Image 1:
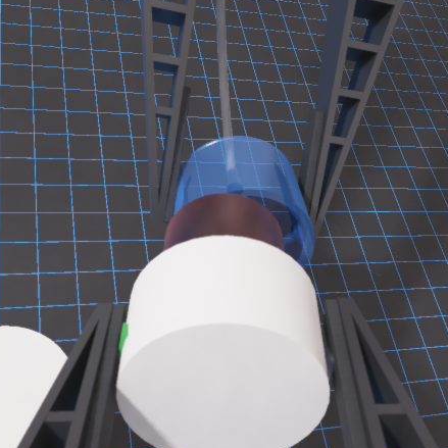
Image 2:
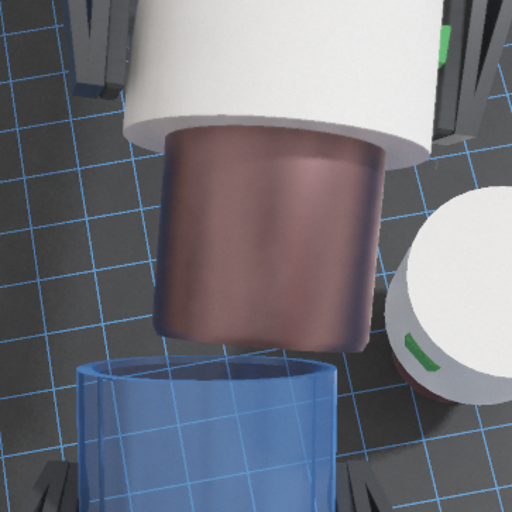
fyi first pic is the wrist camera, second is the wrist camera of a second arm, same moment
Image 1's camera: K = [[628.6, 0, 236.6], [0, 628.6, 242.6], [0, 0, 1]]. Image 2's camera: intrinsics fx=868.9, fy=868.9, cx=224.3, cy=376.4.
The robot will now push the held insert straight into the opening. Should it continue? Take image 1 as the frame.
Not yet. Tilt the held insert's back end 4.7 degrees right, pivoting on its leading end. Move the held insert 4.9 mm right and 6.6 mm to the far side. Then guide it straight in.

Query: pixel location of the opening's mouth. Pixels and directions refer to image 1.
(245, 249)

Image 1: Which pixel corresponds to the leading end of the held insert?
(224, 240)

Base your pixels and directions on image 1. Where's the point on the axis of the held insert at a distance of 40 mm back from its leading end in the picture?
(223, 365)

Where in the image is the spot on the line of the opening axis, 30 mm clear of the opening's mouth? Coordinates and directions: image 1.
(260, 333)

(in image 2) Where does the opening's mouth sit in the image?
(207, 366)

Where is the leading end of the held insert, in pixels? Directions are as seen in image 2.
(259, 342)

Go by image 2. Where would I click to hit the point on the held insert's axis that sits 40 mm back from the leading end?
(285, 27)

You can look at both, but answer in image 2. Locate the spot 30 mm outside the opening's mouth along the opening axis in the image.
(206, 141)

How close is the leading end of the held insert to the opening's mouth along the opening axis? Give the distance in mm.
3.7 mm

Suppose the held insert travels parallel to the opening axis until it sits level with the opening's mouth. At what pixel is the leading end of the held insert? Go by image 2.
(258, 370)

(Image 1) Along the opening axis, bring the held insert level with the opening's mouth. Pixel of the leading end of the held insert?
(222, 231)
